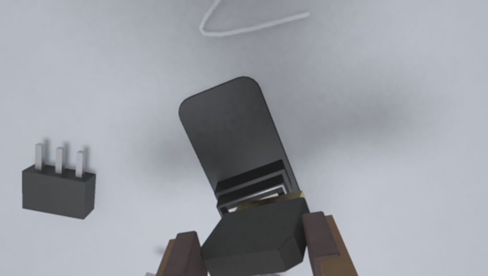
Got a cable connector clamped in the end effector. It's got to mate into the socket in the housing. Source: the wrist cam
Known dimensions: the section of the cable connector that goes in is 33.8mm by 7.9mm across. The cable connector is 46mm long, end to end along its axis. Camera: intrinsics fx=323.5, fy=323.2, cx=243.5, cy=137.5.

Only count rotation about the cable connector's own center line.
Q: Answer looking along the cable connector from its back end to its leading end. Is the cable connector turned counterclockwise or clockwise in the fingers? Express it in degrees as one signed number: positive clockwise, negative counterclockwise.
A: -11.2
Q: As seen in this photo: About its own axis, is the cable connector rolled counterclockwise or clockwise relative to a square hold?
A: counterclockwise
